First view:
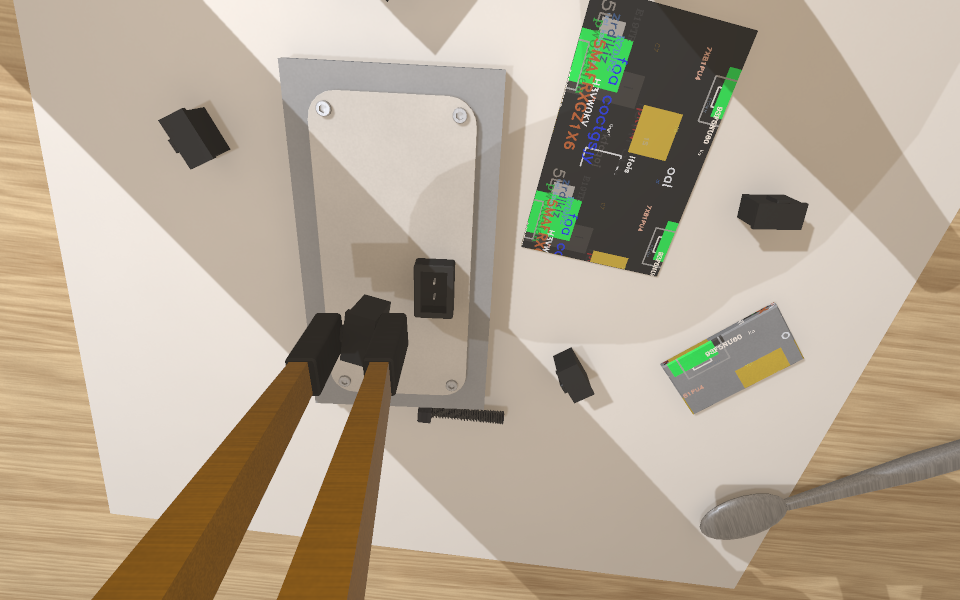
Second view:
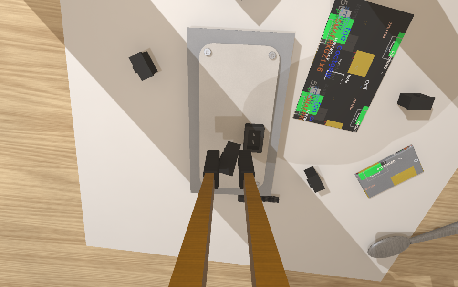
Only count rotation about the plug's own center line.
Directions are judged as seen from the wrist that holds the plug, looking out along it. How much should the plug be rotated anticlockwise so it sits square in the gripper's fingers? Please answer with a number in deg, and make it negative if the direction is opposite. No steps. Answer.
13
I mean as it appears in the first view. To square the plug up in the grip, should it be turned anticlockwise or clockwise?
anticlockwise
